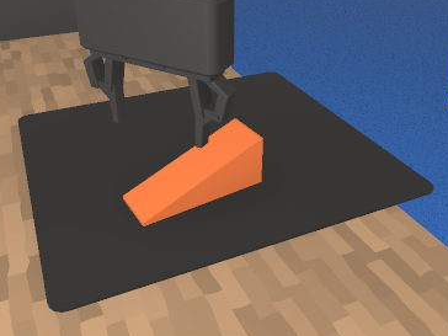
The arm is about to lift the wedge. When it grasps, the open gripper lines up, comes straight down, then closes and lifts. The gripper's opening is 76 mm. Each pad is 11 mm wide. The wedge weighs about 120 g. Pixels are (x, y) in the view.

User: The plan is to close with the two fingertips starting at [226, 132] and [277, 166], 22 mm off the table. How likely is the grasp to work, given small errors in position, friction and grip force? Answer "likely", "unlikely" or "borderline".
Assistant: borderline
